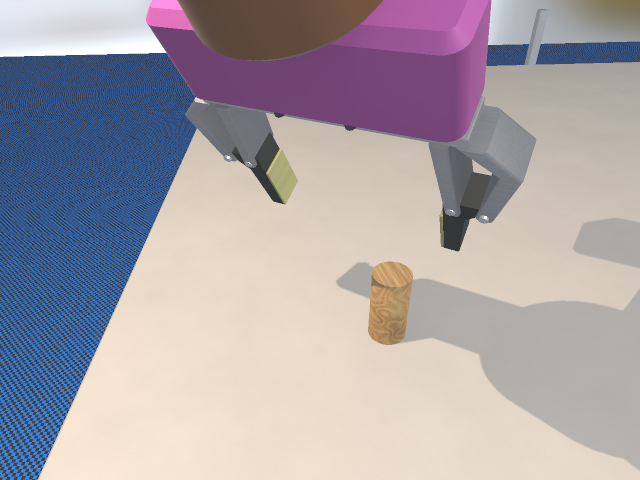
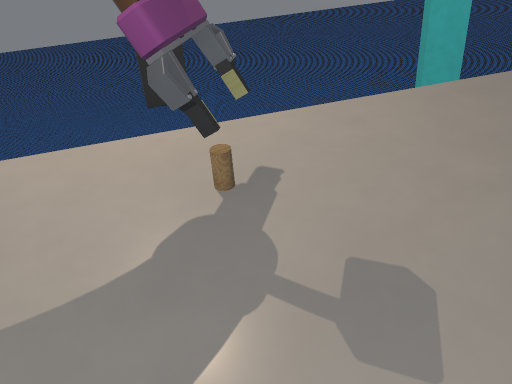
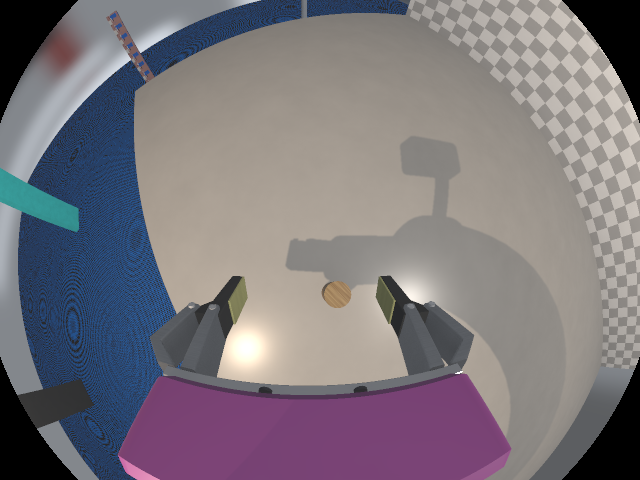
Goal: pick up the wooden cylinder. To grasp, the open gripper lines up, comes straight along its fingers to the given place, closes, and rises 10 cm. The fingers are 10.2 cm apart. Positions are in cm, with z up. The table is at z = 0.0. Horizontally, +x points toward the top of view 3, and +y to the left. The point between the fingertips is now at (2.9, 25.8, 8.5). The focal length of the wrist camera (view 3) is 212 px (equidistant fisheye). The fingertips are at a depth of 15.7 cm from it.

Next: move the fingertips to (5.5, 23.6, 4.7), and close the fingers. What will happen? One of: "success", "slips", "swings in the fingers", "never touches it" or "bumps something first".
never touches it
